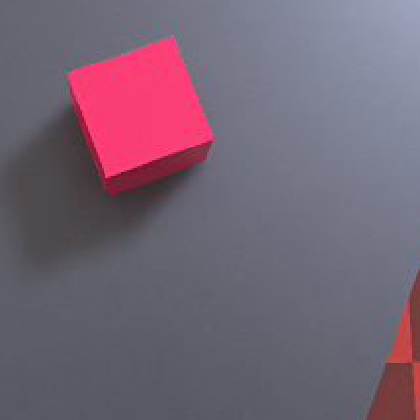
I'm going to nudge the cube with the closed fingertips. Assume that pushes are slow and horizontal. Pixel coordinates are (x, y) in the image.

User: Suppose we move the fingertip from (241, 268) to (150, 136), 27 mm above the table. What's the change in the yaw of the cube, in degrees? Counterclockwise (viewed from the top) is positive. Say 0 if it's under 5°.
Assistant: 0
